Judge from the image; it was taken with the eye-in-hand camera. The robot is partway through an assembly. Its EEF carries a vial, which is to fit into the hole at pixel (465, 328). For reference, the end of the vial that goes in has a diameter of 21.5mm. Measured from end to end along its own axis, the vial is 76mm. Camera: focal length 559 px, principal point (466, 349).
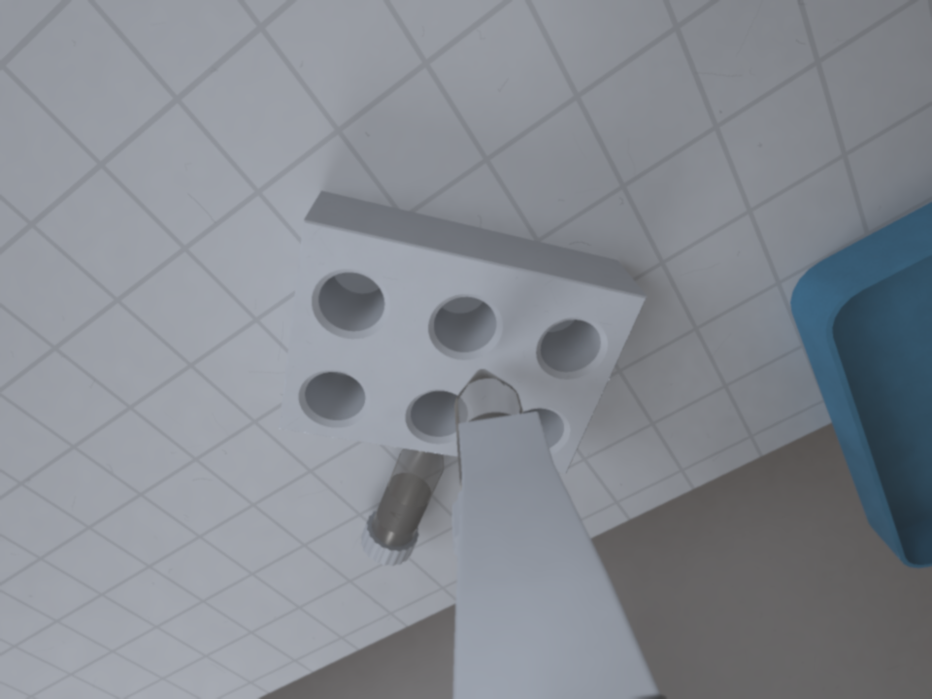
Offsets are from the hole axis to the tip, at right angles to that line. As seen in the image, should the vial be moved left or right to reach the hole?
Left

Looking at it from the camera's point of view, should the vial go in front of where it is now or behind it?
front
